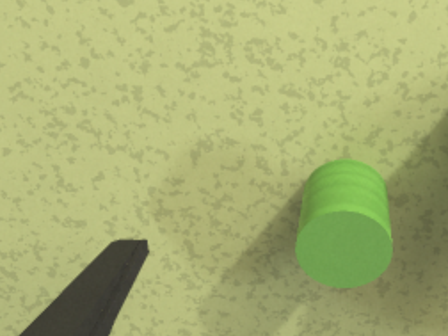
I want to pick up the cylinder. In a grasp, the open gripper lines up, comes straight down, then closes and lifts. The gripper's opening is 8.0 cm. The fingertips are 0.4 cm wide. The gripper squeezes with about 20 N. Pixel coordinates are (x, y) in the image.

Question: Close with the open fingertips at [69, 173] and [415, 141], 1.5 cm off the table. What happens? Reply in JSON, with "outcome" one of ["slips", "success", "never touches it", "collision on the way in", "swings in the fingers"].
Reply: {"outcome": "never touches it"}
